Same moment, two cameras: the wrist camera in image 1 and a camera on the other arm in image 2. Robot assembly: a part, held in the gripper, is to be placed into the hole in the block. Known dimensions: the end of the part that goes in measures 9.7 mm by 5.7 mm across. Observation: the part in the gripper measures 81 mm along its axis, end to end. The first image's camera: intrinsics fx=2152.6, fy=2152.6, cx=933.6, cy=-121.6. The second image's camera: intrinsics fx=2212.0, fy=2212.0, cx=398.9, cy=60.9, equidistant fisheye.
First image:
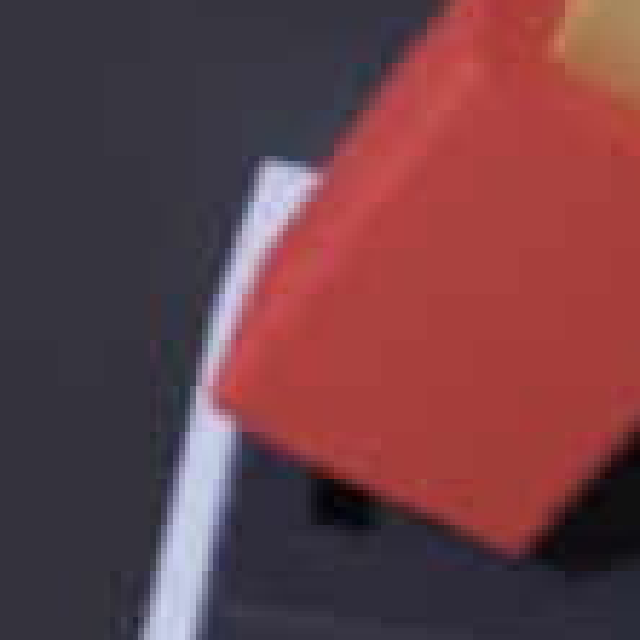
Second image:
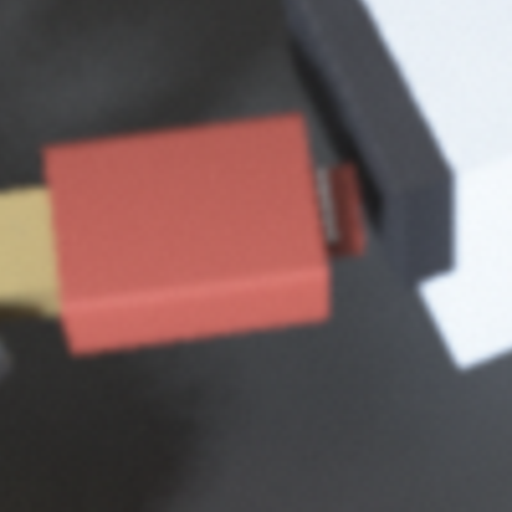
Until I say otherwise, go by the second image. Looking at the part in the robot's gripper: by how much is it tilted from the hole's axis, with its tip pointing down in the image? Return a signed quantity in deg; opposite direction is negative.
12
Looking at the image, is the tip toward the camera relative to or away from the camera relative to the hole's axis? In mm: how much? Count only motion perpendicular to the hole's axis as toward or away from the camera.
toward, 1.3 mm
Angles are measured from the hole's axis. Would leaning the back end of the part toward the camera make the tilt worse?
No
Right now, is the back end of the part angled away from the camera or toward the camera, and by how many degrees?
Away from the camera, 6 degrees
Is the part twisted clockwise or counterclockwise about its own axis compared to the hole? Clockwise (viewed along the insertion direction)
clockwise
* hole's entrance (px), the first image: (399, 494)
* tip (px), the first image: (353, 446)
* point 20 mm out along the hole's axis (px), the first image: (486, 284)
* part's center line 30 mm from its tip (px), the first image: (596, 153)
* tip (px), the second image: (357, 209)
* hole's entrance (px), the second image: (366, 174)
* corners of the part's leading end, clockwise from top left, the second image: (351, 166), (363, 234), (363, 252), (351, 185)
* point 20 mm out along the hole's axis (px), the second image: (216, 229)
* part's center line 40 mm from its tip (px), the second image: (37, 253)
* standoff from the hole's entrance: 2.8 mm
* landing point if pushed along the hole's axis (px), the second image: (378, 201)
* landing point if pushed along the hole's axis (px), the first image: (342, 474)
